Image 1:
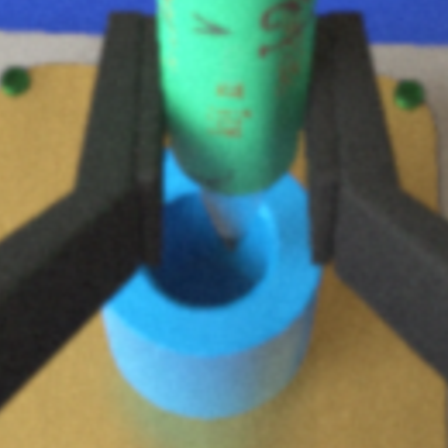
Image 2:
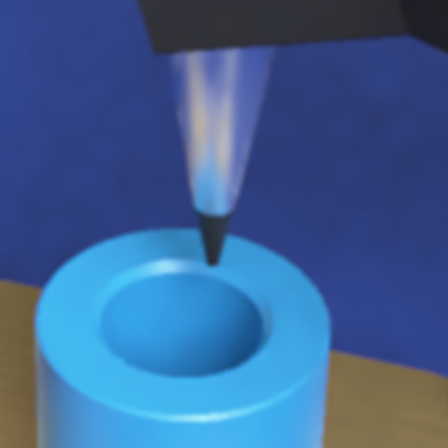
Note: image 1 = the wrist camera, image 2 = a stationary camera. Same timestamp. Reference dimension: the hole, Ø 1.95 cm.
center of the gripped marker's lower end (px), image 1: (232, 246)
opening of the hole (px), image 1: (207, 244)
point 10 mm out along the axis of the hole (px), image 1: (206, 218)
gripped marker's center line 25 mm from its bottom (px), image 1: (233, 173)
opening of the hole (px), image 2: (182, 316)
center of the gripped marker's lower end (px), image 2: (212, 262)
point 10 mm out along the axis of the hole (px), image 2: (183, 250)
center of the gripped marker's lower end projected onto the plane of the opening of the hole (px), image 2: (211, 301)
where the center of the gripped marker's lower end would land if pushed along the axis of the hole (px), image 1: (232, 261)
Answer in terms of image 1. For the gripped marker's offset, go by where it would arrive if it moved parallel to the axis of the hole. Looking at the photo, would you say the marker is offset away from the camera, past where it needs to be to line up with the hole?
No
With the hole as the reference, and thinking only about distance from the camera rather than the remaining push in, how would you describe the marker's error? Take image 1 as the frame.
Closer to the camera than the target
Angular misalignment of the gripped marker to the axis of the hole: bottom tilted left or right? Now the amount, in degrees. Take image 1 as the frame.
0.0°
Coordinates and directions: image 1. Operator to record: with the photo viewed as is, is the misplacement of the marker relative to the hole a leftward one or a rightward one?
Rightward
